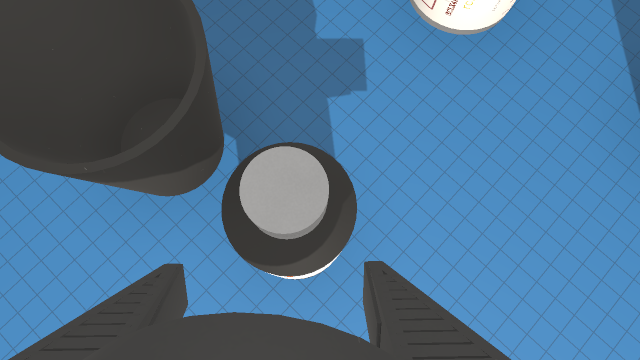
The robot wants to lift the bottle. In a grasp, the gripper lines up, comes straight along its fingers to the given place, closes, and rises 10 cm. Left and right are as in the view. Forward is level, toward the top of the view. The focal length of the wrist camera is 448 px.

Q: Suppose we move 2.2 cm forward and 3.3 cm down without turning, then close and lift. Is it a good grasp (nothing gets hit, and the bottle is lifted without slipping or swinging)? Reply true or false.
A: true

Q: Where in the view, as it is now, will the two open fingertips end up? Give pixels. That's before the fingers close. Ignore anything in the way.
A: [216, 220] and [352, 219]

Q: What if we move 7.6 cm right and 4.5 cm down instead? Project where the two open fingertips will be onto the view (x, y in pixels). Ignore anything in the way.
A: [428, 284] and [555, 282]

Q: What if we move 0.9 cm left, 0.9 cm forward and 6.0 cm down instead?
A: [205, 261] and [323, 259]

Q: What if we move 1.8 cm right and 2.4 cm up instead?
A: [240, 283] and [460, 280]
